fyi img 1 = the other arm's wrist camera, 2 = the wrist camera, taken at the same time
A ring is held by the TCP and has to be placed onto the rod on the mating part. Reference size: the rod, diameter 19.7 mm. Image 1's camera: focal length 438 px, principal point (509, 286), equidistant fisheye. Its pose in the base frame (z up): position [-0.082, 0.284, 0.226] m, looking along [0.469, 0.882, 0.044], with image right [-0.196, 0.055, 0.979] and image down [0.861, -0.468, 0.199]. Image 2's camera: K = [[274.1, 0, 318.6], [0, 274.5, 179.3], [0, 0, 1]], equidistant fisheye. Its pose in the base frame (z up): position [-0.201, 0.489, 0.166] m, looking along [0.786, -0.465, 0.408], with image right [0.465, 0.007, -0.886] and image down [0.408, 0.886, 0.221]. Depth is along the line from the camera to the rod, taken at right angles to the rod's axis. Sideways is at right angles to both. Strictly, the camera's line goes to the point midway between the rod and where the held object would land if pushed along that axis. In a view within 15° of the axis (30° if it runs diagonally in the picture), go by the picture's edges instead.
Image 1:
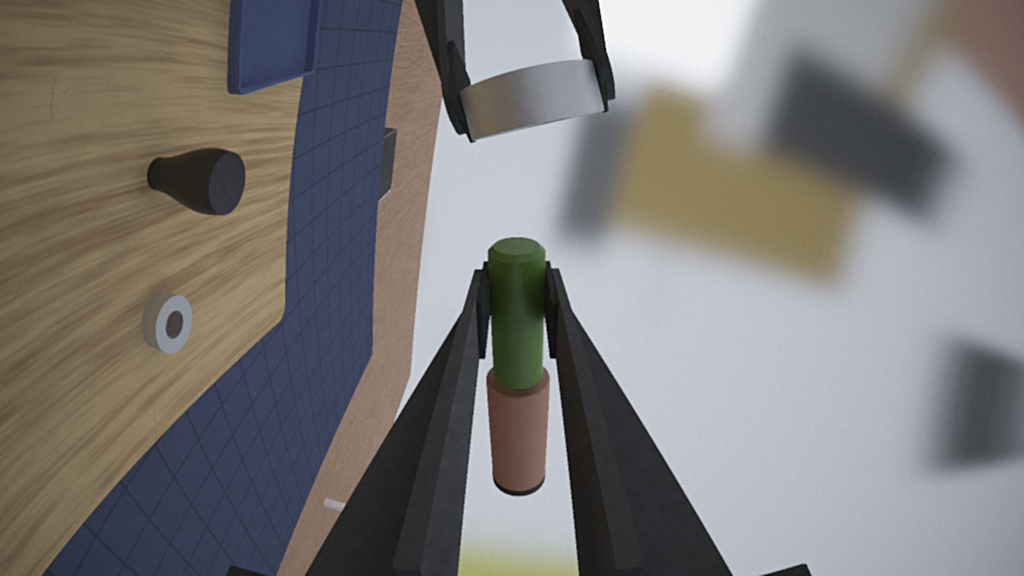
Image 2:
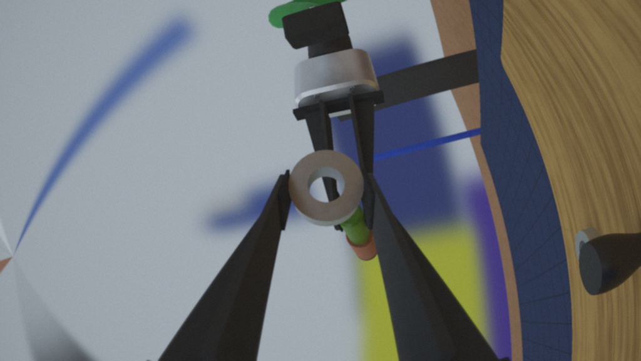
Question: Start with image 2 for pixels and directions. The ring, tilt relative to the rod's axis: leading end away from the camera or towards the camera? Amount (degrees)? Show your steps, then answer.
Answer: Leading end at (326, 192)
10 mm back along its center line: (326, 187)
If it were straight, that would be at (322, 185)
The difference has a component of 3.4 px towards the camera
At about 1.54 px/mm, that's 3.4 / 1.54 = 2.2 mm
Its tail end leans asin(2.2 / 10) = 13° that way, so its leading end points away from the camera
Answer: Away, 13°
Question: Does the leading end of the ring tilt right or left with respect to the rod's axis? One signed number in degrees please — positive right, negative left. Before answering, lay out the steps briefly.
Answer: Leading end at (326, 192)
10 mm back along its center line: (326, 187)
If it were straight, that would be at (322, 185)
The difference has a component of 2.8 px right
At about 1.77 px/mm, that's 2.8 / 1.77 = 1.6 mm
Its tail end leans asin(1.6 / 10) = 9° that way, so its leading end points left
Answer: -9
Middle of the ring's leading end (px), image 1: (538, 124)
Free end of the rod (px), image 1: (516, 245)
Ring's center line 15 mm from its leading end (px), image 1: (526, 78)
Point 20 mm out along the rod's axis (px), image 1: (515, 187)
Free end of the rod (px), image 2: (349, 213)
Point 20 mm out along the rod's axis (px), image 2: (344, 203)
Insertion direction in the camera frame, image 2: [0.26, 0.45, 0.85]
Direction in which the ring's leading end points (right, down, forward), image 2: [0.03, 0.34, 0.94]
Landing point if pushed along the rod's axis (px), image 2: (339, 214)
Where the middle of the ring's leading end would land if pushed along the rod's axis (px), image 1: (537, 245)
